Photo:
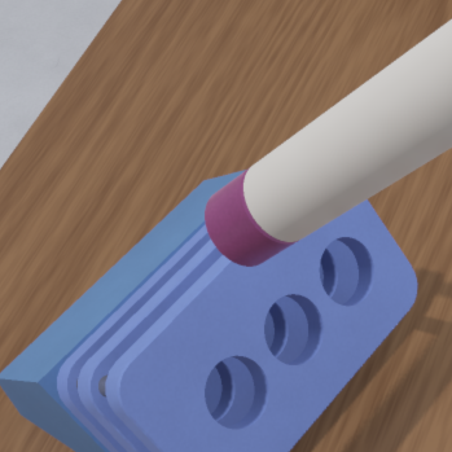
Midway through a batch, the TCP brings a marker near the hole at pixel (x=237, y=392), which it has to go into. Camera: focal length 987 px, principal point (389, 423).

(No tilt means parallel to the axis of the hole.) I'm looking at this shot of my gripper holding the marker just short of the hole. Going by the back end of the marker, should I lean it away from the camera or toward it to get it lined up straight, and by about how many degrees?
Toward the camera, 7°

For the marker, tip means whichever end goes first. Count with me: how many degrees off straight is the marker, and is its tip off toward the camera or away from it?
7 degrees, toward the camera.

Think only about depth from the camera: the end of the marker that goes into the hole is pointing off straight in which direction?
Toward the camera

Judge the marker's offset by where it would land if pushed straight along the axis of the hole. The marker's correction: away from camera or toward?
Away from the camera.

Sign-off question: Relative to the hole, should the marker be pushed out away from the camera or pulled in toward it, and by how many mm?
Out away from the camera, 11 mm

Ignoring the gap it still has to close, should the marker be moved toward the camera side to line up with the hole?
No

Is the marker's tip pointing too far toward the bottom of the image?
Yes

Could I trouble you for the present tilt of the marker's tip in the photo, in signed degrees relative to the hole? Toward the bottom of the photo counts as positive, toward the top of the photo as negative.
+18°

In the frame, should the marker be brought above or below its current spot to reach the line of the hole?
Below
